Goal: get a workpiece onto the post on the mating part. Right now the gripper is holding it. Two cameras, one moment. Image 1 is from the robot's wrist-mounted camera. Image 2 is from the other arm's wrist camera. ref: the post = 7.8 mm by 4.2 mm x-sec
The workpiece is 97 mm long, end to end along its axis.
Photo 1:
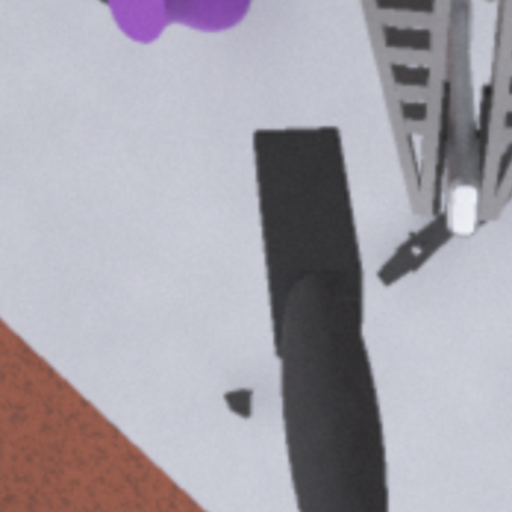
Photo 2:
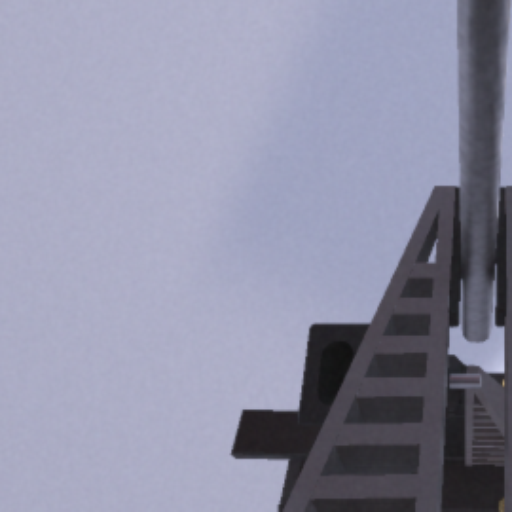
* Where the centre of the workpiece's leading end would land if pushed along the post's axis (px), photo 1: (302, 153)
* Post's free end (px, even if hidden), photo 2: (477, 317)
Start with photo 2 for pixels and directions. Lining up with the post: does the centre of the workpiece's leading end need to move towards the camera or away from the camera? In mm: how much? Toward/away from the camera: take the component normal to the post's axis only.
Away, 0.4 mm
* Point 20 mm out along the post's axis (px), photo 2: (476, 368)
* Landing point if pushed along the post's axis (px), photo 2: (329, 358)
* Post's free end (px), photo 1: (464, 210)
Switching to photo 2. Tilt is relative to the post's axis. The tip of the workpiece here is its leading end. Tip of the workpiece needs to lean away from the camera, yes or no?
Yes
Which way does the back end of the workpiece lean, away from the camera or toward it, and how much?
Away from the camera, 15 degrees.
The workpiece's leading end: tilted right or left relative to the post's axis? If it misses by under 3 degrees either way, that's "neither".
Left
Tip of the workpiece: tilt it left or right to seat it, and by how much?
Right by 14°
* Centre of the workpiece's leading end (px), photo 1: (298, 173)
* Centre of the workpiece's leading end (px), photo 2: (335, 372)
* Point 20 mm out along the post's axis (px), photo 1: (469, 292)
